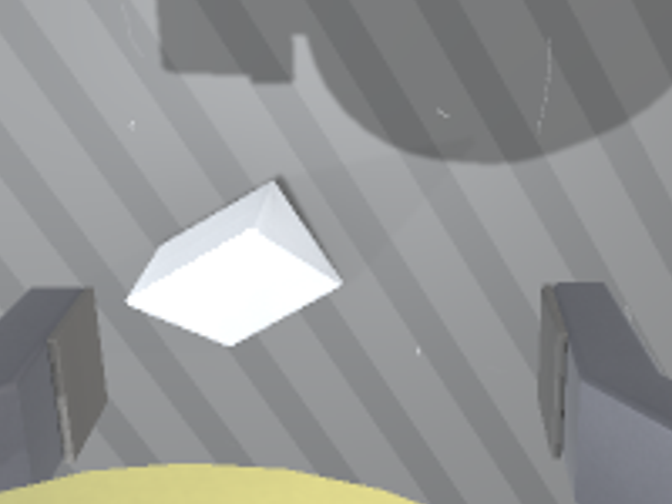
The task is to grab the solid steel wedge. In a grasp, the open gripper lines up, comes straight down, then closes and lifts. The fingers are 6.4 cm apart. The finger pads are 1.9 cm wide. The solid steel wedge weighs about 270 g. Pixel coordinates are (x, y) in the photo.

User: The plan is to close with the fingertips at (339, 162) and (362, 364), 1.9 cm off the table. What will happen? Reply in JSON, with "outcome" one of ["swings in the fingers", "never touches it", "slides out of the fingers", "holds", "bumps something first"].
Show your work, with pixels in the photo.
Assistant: Way in: clear.
Between the pads: nothing. They close 0.4 cm to the side of it.
Answer: {"outcome": "never touches it"}
